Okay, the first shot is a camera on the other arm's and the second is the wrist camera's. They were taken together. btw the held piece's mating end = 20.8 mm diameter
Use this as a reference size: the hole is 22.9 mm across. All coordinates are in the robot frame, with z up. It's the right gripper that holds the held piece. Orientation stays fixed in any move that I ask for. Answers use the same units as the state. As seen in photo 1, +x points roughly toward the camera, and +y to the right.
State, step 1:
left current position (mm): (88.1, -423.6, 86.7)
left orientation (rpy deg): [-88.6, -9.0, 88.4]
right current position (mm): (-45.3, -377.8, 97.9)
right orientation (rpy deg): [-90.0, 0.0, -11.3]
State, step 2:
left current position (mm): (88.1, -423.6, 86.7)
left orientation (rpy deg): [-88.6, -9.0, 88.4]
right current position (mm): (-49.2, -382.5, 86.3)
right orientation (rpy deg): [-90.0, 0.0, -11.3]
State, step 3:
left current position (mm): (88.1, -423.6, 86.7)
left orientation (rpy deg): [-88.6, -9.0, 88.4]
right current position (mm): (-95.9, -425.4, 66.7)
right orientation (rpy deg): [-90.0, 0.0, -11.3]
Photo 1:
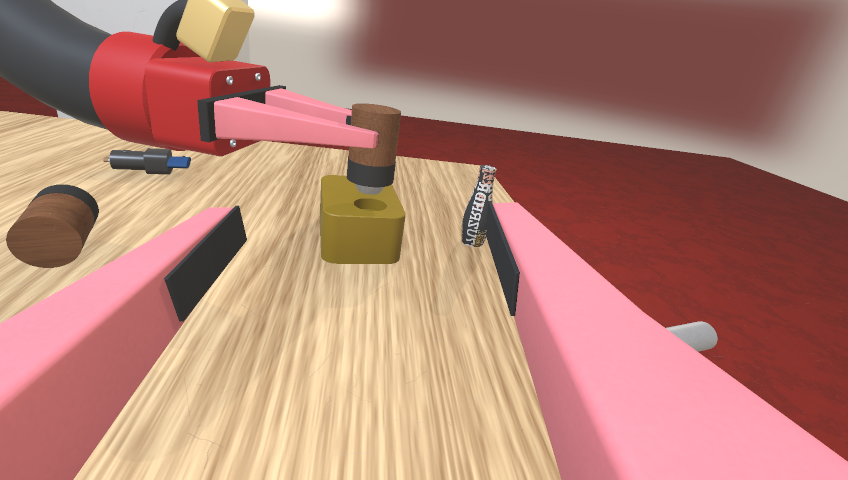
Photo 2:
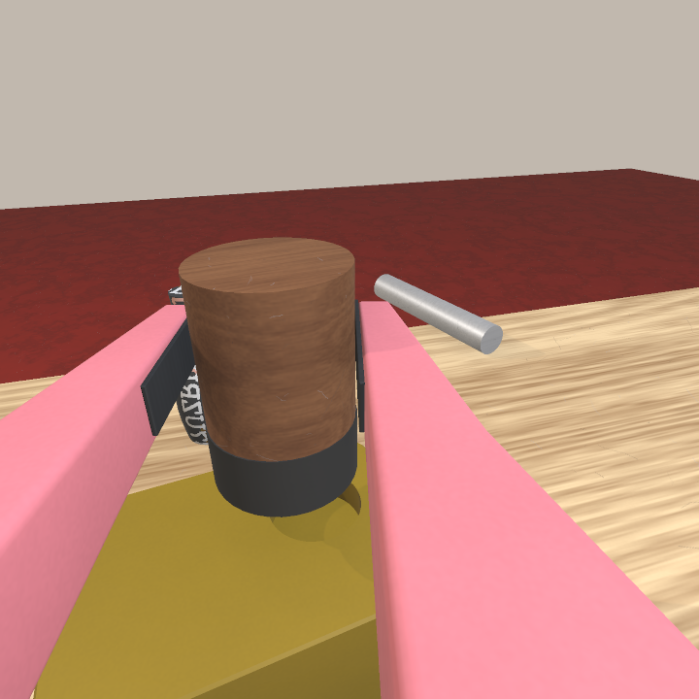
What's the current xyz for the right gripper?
(-95.9, -425.4, 66.7)
